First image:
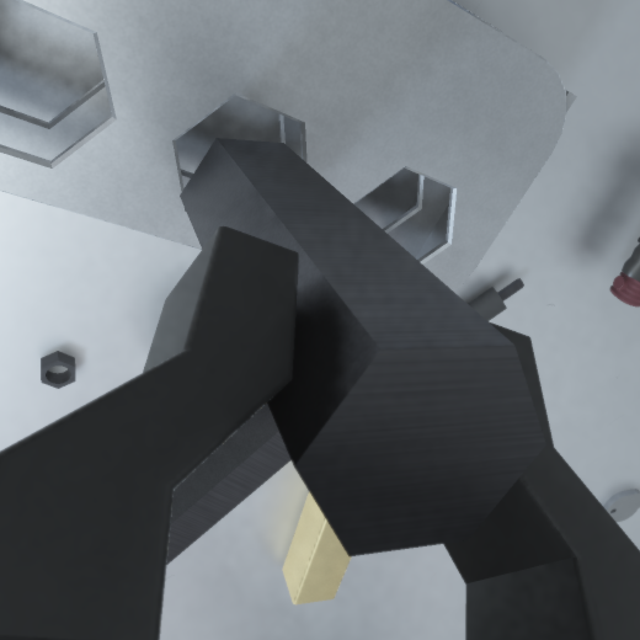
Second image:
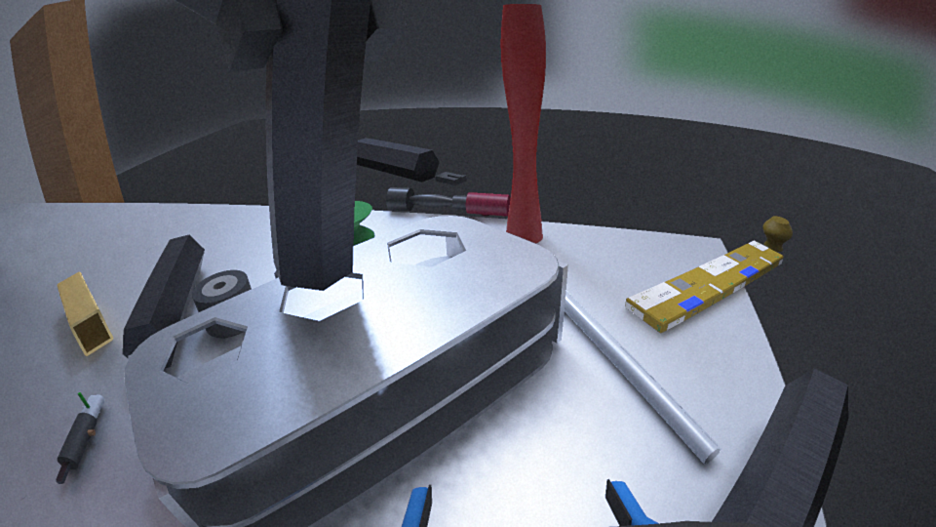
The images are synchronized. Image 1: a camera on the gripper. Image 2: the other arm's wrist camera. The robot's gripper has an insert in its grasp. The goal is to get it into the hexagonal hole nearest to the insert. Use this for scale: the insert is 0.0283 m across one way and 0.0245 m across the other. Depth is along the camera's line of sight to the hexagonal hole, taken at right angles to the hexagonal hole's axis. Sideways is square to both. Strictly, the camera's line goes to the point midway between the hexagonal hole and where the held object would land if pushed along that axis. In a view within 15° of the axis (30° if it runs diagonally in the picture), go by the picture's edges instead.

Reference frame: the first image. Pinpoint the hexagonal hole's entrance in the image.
(244, 167)
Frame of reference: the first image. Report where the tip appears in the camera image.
(247, 198)
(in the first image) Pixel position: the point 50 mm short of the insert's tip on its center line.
(307, 283)
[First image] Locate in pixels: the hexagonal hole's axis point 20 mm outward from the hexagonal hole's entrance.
(266, 210)
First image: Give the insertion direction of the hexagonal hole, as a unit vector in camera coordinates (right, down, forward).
[-0.34, -0.62, 0.71]
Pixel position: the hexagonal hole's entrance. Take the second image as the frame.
(322, 292)
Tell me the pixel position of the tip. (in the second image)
(312, 266)
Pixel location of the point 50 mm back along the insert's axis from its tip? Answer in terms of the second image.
(311, 119)
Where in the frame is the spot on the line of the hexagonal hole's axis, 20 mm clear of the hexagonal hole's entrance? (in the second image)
(309, 239)
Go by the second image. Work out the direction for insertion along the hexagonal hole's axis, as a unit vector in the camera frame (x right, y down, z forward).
[0.05, 0.87, 0.49]
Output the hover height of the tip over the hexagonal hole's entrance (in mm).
8.6 mm
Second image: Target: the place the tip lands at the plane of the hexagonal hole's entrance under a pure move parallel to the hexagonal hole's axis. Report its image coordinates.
(317, 288)
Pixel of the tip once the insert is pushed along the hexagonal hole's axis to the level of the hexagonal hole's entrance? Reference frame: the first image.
(238, 181)
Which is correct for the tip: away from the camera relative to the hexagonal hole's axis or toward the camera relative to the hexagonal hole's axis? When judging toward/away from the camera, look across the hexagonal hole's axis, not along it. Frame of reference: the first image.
away
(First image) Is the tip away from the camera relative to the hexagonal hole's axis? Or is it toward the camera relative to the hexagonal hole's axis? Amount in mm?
away, 2.4 mm
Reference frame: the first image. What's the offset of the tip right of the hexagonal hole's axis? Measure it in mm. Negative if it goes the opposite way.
-2.5
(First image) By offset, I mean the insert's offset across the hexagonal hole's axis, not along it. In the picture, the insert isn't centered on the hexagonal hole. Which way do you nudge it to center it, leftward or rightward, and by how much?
Rightward, 2.5 mm
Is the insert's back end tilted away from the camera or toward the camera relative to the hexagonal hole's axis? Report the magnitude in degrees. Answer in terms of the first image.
toward, 11.4°
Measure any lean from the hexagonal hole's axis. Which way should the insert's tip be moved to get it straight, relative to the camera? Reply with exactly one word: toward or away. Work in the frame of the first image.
toward
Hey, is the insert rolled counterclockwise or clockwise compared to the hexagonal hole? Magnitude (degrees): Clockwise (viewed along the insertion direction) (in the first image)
counterclockwise, 18.3°
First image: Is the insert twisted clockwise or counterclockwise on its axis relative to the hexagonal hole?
counterclockwise
